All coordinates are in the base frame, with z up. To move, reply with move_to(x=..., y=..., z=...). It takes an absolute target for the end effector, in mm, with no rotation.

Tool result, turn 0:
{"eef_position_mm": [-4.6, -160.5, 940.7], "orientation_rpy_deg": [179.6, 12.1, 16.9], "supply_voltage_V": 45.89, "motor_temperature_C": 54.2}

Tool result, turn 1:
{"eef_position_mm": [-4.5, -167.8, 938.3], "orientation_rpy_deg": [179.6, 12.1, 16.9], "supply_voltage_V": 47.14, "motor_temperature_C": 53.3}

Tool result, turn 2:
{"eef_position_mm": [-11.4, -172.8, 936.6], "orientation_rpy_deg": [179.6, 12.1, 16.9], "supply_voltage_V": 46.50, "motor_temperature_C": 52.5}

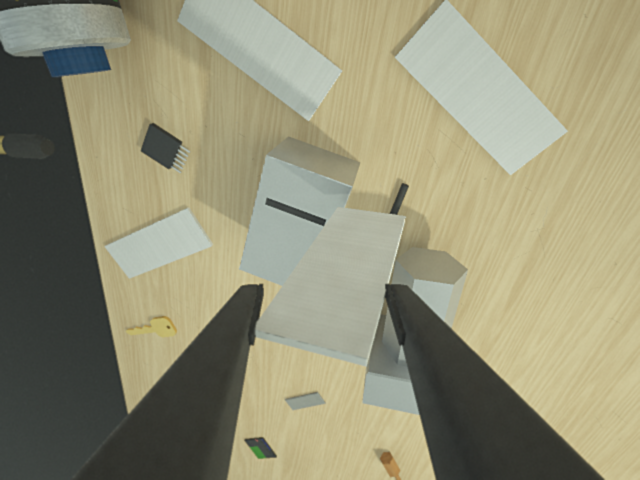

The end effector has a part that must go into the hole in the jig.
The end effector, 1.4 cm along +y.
move_to(x=-11.4, y=-158.8, z=936.6)
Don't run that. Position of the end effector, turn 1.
[-4.5, -167.8, 938.3]
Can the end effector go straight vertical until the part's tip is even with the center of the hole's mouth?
move_to(x=-11.4, y=-172.8, z=927.0)
